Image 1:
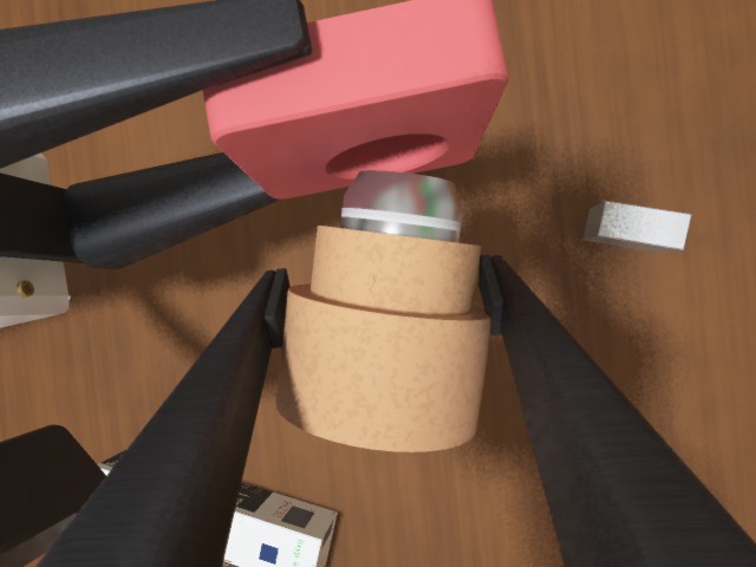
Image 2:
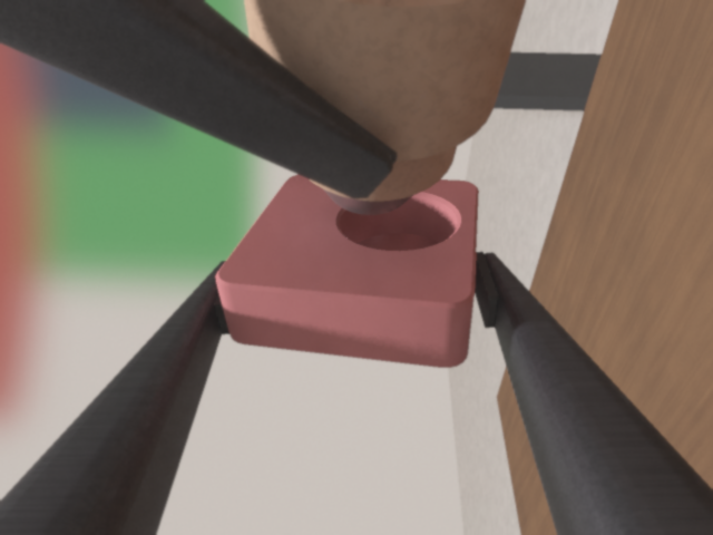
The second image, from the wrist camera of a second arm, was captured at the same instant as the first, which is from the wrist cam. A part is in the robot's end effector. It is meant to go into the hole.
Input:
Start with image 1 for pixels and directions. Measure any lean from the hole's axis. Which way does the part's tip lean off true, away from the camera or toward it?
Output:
Toward
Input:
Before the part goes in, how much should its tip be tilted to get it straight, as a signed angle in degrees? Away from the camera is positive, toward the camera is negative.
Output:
+8°
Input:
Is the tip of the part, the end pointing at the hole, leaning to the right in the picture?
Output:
Yes
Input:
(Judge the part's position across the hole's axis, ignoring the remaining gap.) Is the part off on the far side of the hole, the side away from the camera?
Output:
No
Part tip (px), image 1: (406, 178)
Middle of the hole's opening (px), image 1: (387, 158)
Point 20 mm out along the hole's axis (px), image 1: (403, 242)
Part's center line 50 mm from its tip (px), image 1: (377, 398)
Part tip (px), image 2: (368, 181)
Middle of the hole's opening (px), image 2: (397, 217)
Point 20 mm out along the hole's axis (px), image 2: (397, 134)
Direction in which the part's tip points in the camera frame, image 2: [-0.03, 0.58, 0.82]
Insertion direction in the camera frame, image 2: [0.05, 0.82, 0.57]
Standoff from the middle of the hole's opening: 7.4 mm
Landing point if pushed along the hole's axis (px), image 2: (369, 209)
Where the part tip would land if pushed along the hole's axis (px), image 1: (400, 146)
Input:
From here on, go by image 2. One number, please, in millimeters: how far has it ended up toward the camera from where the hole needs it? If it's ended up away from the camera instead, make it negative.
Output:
-4.3 mm
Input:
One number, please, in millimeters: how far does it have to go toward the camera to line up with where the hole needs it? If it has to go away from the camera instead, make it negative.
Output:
+4.3 mm
